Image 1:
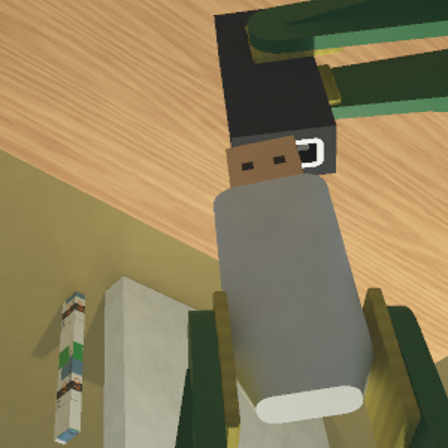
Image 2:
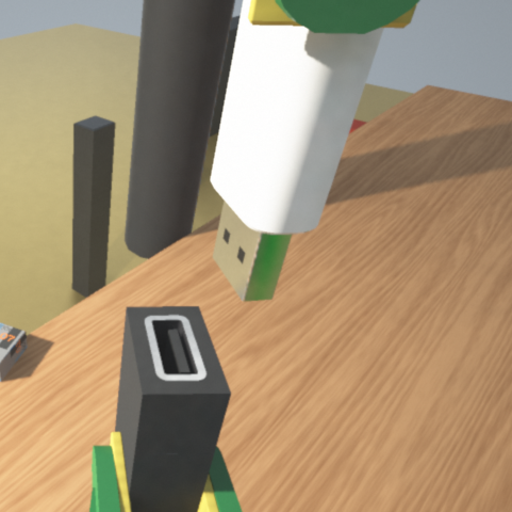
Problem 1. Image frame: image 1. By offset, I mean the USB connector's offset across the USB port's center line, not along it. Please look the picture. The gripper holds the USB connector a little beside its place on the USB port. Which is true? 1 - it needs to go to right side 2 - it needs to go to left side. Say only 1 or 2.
1
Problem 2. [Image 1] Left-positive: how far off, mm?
3.9 mm
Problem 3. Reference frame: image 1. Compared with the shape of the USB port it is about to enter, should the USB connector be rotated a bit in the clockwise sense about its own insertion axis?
Yes
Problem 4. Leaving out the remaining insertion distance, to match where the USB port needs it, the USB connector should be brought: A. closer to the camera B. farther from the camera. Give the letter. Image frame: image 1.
B
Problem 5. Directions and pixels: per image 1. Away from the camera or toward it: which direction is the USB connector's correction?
Away from the camera.
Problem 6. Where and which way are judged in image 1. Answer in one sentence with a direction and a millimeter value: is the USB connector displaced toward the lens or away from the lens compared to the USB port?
It is displaced 10.2 mm toward the lens.
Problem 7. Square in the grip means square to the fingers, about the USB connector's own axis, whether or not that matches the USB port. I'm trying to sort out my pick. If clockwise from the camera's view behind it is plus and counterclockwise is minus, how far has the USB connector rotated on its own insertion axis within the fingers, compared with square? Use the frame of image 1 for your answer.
-14°
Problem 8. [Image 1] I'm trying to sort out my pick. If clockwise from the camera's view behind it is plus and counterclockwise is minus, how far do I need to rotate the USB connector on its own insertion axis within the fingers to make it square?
14°
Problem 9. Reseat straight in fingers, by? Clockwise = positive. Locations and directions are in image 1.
+14°
